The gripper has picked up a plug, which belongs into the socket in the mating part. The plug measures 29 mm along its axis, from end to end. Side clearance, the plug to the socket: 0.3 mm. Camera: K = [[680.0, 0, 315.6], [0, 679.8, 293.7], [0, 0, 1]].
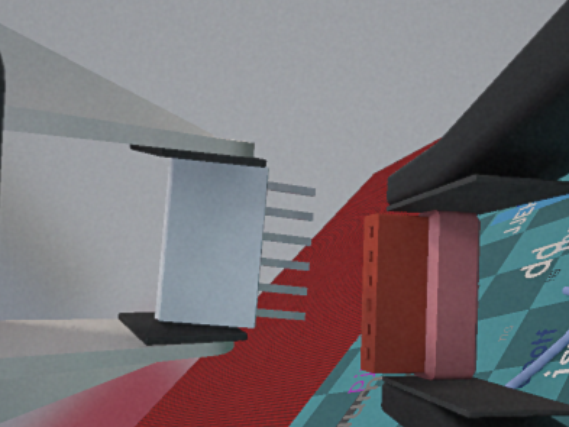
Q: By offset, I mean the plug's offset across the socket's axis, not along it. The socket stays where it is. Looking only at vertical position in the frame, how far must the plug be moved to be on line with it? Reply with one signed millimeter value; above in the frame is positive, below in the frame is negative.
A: -7.6 mm
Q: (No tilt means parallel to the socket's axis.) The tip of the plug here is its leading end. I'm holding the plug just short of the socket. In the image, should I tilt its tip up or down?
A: Up
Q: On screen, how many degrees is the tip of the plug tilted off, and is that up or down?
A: 4°, down
